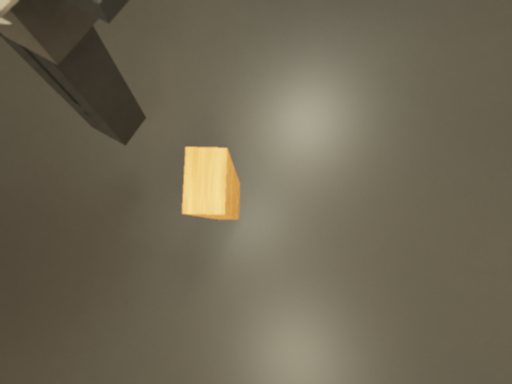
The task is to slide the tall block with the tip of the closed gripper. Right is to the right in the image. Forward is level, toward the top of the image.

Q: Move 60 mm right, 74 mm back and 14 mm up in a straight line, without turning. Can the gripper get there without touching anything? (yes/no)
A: no
